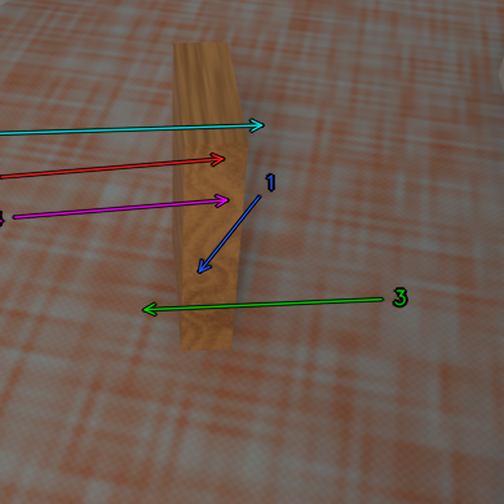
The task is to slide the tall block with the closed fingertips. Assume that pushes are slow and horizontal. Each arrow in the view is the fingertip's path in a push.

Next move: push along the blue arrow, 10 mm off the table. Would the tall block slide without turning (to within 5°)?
No
